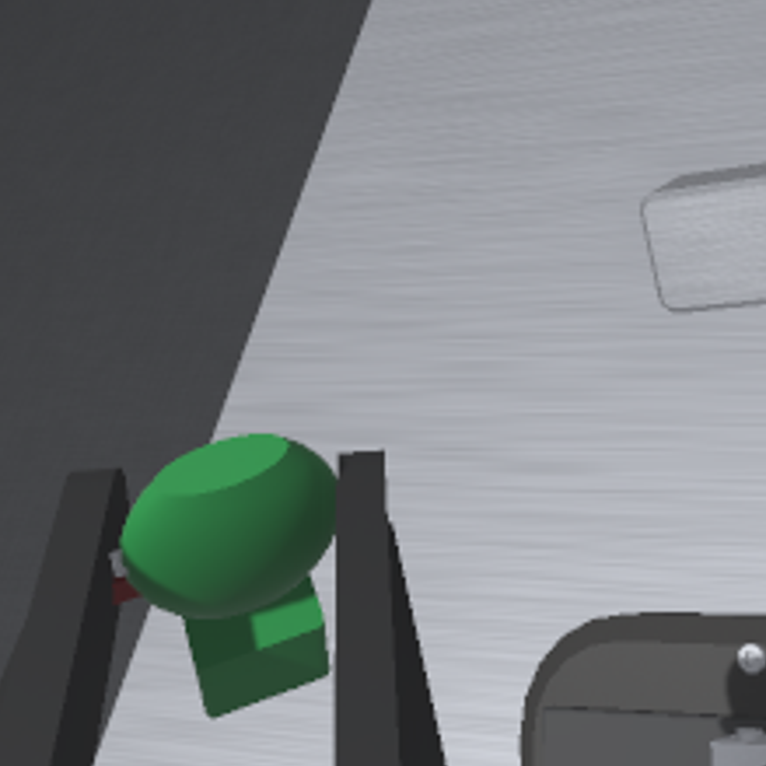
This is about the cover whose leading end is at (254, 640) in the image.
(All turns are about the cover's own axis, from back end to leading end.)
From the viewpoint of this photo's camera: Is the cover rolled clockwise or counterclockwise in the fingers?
Counterclockwise
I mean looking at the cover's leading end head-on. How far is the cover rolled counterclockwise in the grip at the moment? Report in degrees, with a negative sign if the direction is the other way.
-16.7
